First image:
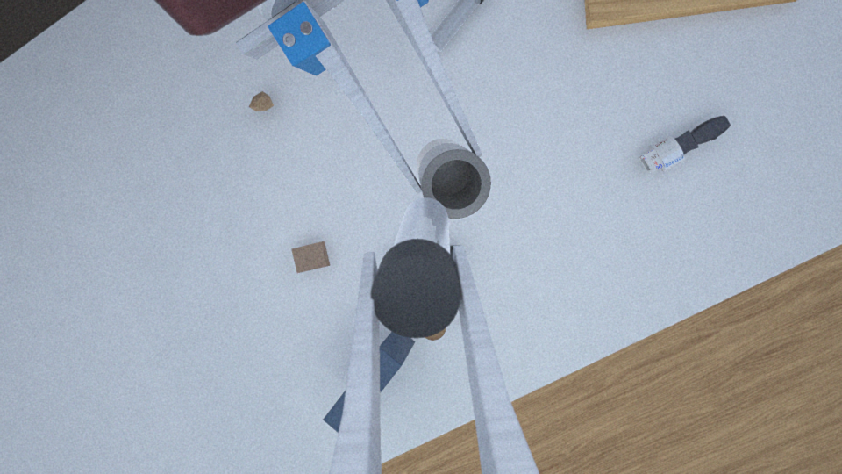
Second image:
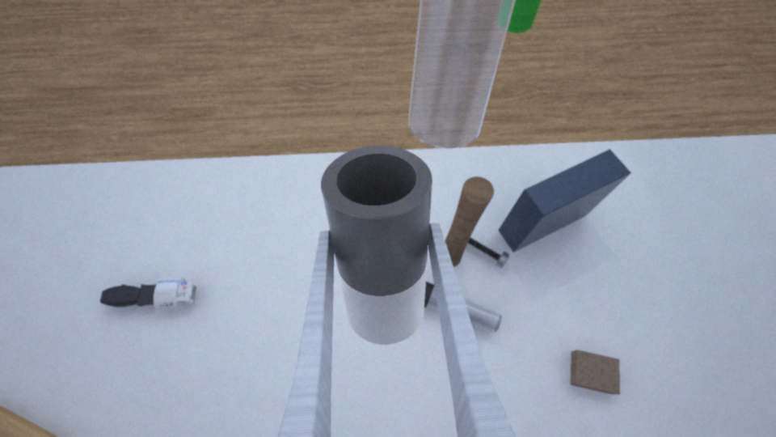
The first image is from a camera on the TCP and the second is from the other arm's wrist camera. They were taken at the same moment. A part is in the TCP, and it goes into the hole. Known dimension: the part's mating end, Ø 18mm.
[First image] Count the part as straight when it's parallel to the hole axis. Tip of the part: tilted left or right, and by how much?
Right by 5°

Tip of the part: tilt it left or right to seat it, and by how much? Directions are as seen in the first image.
Left by 5°

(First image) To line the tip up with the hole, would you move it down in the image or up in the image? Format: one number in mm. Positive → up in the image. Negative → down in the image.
11.7

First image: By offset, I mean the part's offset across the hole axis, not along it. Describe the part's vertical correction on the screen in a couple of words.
Move it up

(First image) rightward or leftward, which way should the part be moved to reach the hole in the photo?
rightward

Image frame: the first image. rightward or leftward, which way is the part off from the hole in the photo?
leftward
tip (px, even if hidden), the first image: x=426, y=218
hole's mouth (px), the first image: x=456, y=185
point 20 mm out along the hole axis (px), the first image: x=462, y=194
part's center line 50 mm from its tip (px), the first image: x=420, y=261
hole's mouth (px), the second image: x=376, y=177
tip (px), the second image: x=443, y=128
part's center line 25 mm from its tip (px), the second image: x=462, y=25
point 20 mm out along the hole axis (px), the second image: x=371, y=111
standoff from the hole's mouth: 12.1 mm
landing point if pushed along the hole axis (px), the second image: x=440, y=166
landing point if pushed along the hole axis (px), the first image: x=424, y=212
